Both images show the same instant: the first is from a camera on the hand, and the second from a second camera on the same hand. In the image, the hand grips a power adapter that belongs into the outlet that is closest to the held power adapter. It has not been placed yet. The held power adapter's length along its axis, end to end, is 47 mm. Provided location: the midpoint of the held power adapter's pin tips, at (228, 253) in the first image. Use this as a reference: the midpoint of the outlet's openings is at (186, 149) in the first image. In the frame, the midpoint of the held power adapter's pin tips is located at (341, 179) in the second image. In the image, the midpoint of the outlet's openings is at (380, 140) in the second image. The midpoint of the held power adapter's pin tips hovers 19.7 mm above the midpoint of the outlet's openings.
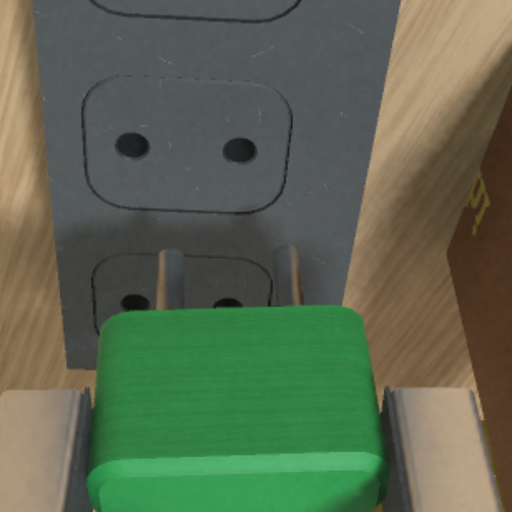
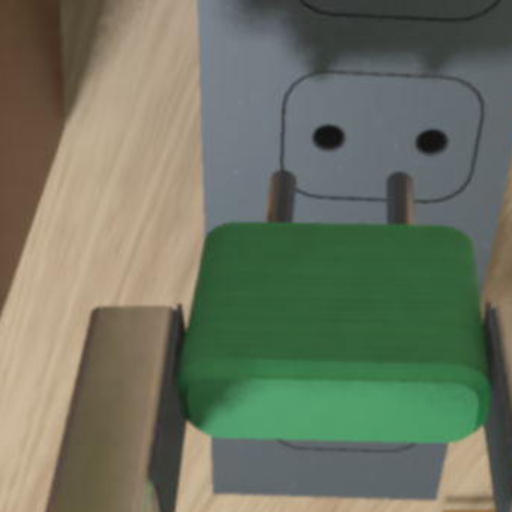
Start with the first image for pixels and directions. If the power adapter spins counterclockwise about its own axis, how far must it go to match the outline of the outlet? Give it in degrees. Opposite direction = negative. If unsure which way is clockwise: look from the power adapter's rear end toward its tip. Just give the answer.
-4
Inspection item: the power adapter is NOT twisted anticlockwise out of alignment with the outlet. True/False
False
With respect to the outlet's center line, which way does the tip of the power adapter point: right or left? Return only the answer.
left
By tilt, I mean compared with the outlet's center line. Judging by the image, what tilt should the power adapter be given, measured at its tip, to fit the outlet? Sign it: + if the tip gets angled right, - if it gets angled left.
2°
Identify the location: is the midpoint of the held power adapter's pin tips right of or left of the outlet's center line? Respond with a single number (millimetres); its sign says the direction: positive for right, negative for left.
+7.7
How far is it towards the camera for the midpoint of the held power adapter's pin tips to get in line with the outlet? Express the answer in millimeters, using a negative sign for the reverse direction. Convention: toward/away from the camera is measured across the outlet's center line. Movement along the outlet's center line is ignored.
+6.4
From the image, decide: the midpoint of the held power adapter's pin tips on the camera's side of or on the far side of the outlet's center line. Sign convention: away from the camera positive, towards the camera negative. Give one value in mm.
+6.4
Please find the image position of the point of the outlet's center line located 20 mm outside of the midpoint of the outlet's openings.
(182, 224)
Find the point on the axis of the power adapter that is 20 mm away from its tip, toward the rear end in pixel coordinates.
(232, 344)
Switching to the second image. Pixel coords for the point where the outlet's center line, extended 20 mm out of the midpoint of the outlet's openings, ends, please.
(385, 211)
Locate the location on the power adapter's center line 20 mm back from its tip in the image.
(338, 263)
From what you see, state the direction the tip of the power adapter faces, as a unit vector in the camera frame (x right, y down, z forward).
[0.03, -0.63, 0.78]
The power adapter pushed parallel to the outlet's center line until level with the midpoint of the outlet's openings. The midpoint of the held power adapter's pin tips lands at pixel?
(340, 110)
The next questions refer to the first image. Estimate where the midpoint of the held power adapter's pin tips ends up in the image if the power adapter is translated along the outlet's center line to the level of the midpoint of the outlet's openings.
(228, 179)
